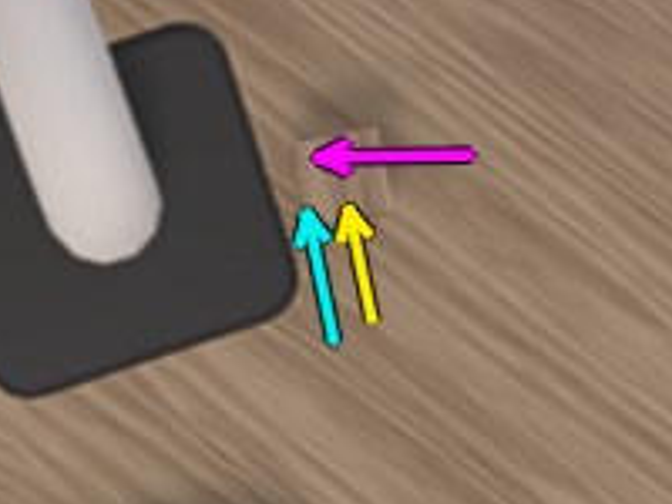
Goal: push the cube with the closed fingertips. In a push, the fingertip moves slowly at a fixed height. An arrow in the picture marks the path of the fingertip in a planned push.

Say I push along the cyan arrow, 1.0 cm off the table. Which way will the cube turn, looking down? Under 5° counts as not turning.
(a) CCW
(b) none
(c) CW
c
